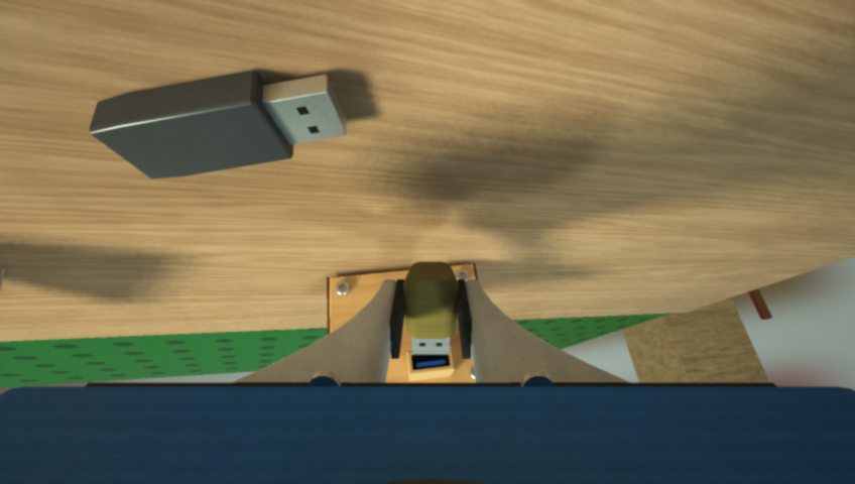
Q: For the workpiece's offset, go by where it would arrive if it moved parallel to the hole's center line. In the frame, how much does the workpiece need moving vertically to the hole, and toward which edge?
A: 3.3 mm, toward the bottom edge
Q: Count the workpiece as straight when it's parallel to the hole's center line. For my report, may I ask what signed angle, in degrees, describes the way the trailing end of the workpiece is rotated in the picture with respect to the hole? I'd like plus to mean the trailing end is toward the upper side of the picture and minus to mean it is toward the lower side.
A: +24°
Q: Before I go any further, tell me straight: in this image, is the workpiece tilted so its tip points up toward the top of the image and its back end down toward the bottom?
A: No
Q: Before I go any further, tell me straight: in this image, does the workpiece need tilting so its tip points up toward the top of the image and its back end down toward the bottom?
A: Yes
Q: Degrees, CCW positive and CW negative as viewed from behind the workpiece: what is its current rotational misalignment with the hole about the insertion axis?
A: -7°
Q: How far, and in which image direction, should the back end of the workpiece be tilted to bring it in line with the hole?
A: 2° to the right
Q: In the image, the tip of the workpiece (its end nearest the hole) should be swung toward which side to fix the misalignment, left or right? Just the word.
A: left
